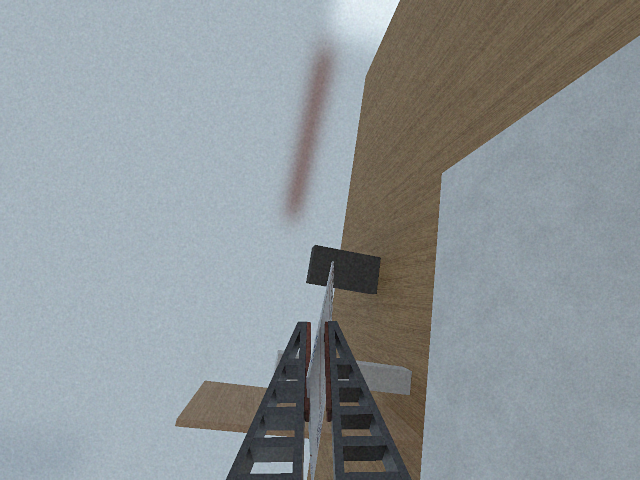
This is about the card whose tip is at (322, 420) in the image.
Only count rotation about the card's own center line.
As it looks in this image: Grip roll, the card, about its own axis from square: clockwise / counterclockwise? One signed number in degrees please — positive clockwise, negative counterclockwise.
10

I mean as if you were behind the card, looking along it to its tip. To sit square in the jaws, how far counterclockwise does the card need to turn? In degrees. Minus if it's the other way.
10

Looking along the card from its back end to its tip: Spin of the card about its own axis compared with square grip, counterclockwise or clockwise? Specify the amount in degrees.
10 deg clockwise
